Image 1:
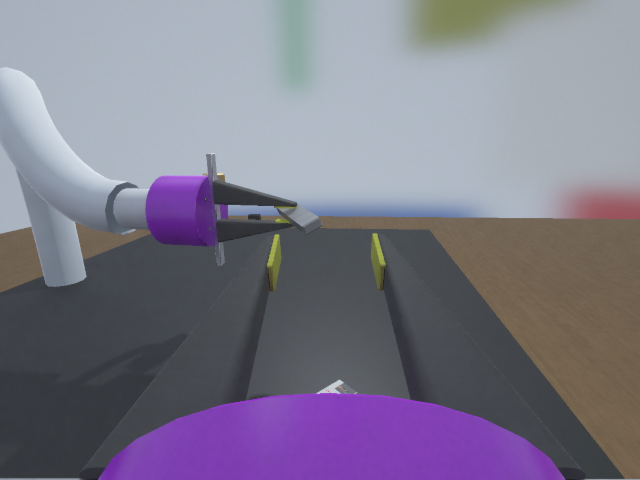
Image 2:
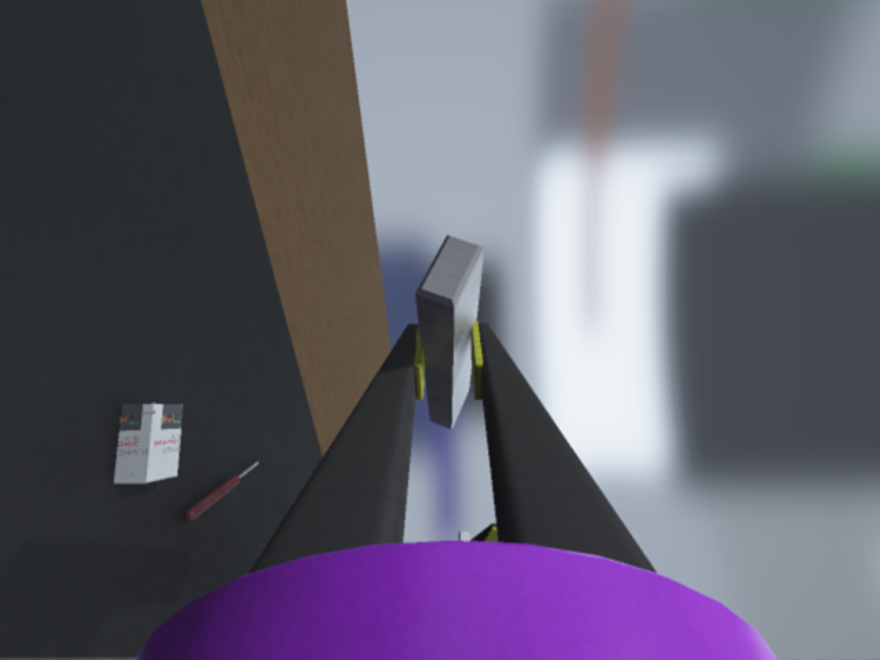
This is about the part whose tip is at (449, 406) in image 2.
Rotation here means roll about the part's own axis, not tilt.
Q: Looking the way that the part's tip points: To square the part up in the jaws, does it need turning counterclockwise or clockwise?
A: counterclockwise
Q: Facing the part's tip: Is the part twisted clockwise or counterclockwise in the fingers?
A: counterclockwise
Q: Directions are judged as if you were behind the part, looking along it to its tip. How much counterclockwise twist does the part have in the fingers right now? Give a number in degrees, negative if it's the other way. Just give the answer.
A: -24
